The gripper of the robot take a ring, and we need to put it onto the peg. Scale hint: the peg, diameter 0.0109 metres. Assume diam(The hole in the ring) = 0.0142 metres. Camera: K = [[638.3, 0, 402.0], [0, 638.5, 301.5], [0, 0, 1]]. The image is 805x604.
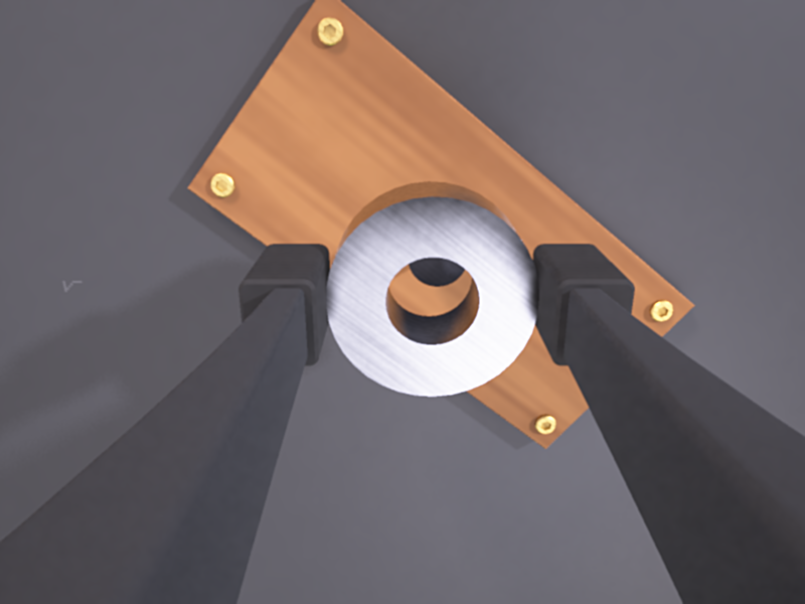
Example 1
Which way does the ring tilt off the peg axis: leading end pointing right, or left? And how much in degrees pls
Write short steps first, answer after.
Leading end at (429, 276)
10 mm back along its center line: (432, 297)
If it were straight, that would be at (432, 297)
The difference has a component of 0.0 px right
At about 6.54 px/mm, that's 0.0 / 6.54 = 0.0 mm
Its tail end leans asin(0.0 / 10) = 0° that way
Answer: 0°
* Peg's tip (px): (437, 258)
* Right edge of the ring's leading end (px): (524, 262)
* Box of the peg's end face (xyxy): [407, 229, 467, 286]
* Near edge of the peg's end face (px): (433, 229)
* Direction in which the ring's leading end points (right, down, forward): [0.00, -0.36, 0.93]
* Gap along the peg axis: 9.9 mm
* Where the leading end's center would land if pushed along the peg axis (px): (427, 259)
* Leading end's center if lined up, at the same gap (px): (441, 276)
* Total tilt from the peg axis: 0°
